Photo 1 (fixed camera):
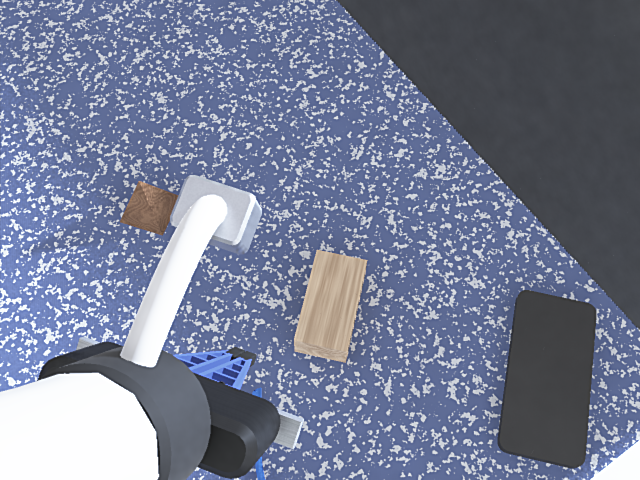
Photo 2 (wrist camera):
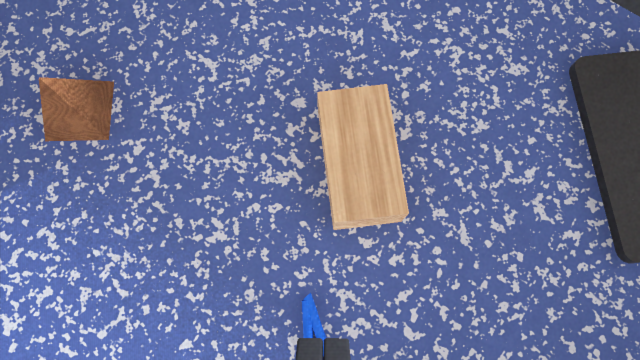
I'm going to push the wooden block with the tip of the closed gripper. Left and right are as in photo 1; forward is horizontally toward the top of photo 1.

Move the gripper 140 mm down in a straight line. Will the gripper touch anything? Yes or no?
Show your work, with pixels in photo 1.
Path of the gripper's tip: (244, 355) to (258, 407)
Height above the table: 168 mm to 28 mm
Nothing is in the way.
Answer: No
